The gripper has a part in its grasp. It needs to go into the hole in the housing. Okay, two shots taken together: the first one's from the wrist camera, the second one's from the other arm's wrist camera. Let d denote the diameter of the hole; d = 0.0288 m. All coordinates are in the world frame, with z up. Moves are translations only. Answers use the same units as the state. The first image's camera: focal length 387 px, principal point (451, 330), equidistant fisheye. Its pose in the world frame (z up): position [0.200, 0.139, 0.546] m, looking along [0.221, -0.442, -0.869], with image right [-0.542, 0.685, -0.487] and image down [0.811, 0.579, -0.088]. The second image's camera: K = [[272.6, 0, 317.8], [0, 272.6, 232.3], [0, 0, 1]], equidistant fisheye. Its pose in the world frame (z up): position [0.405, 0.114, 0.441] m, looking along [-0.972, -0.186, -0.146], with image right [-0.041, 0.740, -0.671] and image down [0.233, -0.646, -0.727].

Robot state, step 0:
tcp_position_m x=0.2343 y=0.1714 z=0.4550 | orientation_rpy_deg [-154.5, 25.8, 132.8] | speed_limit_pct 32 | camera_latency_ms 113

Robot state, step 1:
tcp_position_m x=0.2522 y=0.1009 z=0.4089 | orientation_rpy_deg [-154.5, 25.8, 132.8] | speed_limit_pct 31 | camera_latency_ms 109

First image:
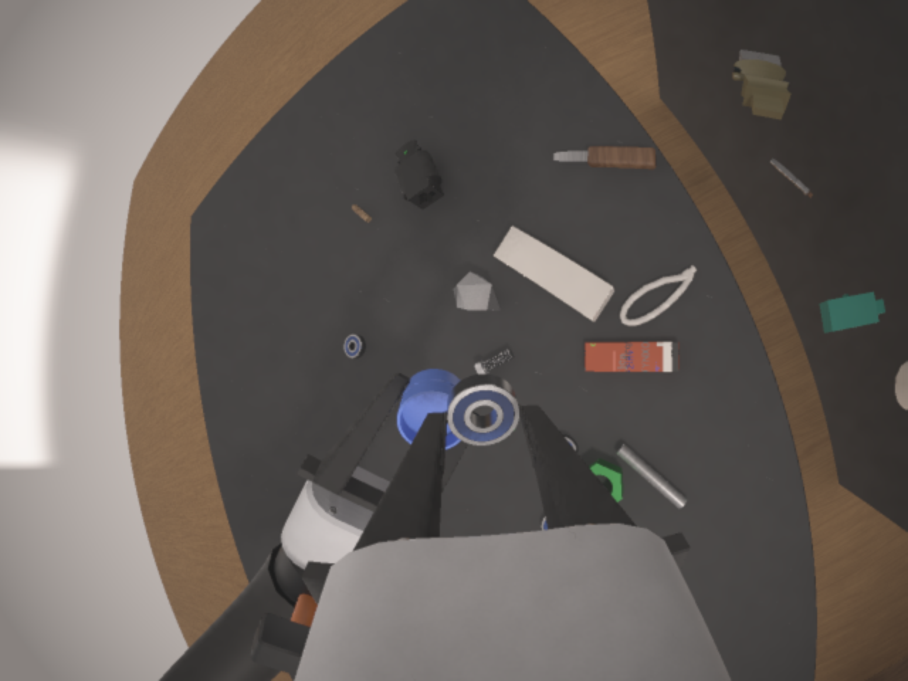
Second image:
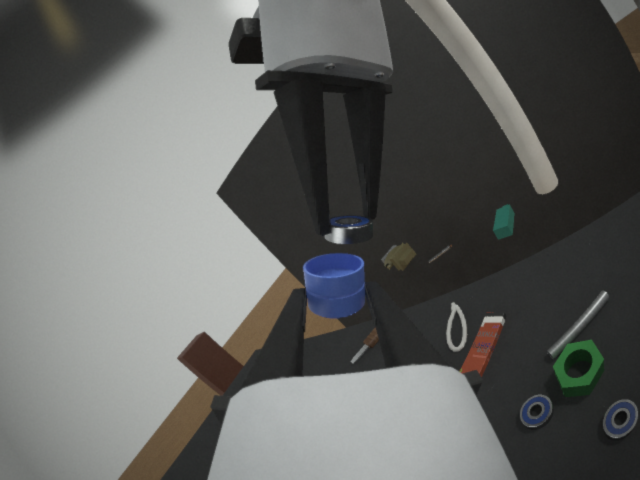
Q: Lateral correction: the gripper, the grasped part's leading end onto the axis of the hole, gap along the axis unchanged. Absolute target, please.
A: x=0.2744 y=0.0922 z=0.4139
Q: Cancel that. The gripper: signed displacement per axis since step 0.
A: x=0.0179 y=-0.0705 z=-0.0461
